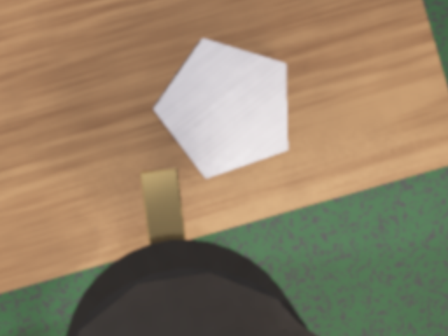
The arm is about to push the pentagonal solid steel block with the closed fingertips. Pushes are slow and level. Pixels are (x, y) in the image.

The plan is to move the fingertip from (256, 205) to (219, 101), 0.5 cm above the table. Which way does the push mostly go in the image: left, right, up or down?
up

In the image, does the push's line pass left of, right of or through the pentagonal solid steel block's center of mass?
Through it

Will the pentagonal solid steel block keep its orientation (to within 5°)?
Yes.
